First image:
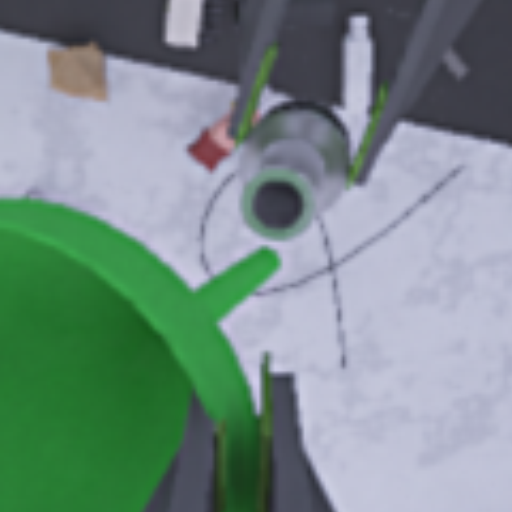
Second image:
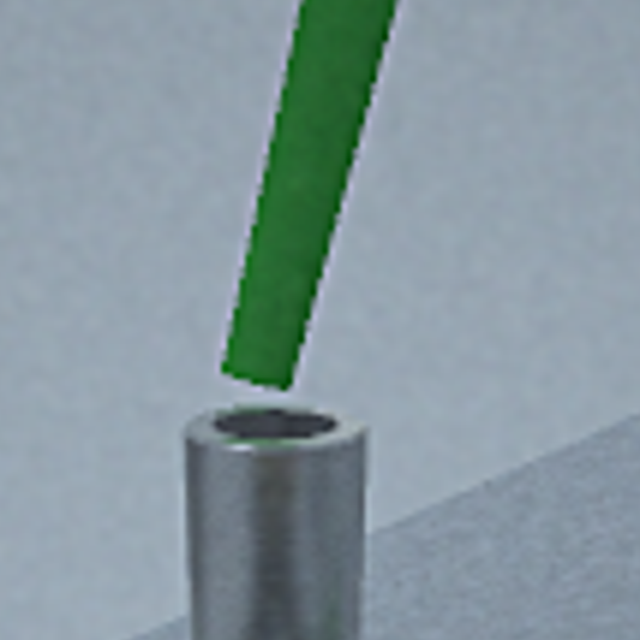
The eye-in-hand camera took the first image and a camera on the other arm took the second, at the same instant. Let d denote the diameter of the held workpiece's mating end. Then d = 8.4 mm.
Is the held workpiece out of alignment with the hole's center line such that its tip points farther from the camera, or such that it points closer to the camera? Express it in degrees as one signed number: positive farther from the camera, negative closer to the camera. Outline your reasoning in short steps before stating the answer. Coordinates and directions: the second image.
If it were straight, the held workpiece would be seen about 79° from end-on
It's seen about 83° from end-on
Its rear end leans 83 - 79 = 4° farther from the camera, so its tip points closer to the camera
=> -4

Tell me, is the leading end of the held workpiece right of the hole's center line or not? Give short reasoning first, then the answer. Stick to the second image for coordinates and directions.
Tip at (255, 380), hole at (275, 424)
Gap along the axis ≈ 1.4 mm
Pushed straight in, it lands at (255, 395)
Its miss has a component of 19.0 px left
Scale that way ≈ 11.16 px/mm
Offset = 19.0 / 11.16 = 1.7 mm
=> no

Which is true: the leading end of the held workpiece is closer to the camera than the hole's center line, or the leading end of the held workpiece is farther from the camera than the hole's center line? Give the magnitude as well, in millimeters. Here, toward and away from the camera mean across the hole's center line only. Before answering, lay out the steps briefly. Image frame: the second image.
The second image: tip at (255, 380), hole at (275, 424)
The first image: tip at (266, 261), hole at (277, 205)
Let g be the gap along the axis, d the offset away from the second image's camera, and s the offset to the right in the second image
s ≈ -1.7 mm
In the second image it looks 4.0 mm out along the axis: 0.97 g + 0.23 d = 4.0
In the first image it looks 11.6 mm out along the axis: 0.26 g + 0.96 d + 0.04 s = 11.6
Solving: g = 1.3 mm, d = 11.8 mm
=> 11.8 mm farther

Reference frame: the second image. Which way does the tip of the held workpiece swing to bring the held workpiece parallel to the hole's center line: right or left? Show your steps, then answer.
Tip at (255, 380)
20 mm back along its center line: (311, 155)
If it were straight, that would be at (254, 147)
The difference has a component of 57.2 px right
At about 11.5 px/mm, that's 57.2 / 11.5 = 5.0 mm
Its rear end leans asin(5.0 / 20) = 14° that way, so its tip points left
=> right
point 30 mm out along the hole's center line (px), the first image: (260, 247)
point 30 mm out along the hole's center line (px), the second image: (275, 30)
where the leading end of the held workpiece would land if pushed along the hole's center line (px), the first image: (267, 259)
